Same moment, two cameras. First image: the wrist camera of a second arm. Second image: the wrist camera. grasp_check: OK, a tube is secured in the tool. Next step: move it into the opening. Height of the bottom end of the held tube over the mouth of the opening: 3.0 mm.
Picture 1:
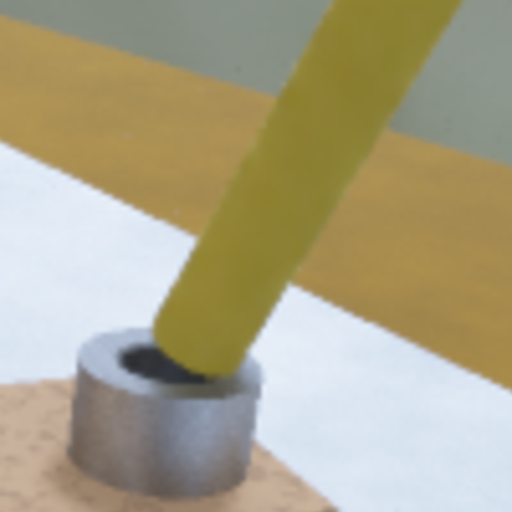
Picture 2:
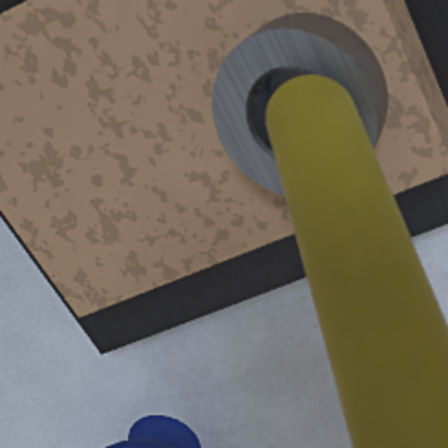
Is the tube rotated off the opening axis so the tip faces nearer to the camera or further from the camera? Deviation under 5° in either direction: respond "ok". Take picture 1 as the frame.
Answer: further
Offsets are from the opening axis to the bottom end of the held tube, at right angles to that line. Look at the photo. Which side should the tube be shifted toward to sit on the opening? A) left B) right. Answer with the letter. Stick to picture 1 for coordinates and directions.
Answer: A
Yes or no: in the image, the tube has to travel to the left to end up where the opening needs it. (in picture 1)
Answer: Yes
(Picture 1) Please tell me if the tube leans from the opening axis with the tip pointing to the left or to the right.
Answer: left
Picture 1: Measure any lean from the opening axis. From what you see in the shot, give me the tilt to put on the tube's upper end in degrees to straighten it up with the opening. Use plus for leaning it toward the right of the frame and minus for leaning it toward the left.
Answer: -20°
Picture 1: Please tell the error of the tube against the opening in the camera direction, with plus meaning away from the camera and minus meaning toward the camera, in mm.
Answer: +1.1 mm
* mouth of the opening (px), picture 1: (170, 362)
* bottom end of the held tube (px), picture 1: (195, 344)
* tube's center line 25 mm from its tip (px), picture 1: (271, 213)
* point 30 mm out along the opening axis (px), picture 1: (195, 173)
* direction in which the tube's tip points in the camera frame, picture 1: [-0.37, 0.71, 0.59]
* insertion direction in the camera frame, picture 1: [-0.07, 0.89, 0.45]
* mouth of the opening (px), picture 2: (295, 118)
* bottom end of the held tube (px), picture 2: (311, 119)
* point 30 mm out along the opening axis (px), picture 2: (253, 172)
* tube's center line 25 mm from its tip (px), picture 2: (338, 196)
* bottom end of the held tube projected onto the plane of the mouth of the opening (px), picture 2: (315, 114)
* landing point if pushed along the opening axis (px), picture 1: (192, 362)
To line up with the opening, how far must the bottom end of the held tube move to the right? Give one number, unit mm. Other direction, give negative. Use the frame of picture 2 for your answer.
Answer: -3.5
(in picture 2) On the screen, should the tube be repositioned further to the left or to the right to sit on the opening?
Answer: It should be repositioned further to the left.
